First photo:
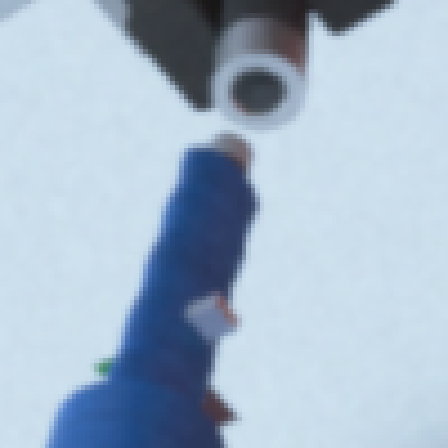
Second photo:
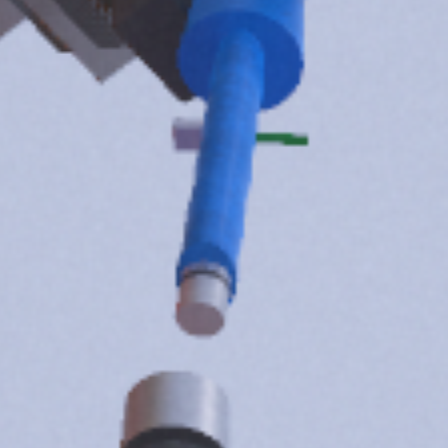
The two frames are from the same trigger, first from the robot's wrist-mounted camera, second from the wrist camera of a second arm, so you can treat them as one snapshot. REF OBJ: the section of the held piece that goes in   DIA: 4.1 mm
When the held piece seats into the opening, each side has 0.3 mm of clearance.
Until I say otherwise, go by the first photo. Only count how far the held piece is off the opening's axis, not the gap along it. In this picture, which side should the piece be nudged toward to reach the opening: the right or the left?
It should be nudged toward the right.
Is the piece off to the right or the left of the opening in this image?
The left
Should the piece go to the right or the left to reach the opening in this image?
The right
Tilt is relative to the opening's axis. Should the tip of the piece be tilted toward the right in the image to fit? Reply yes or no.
no
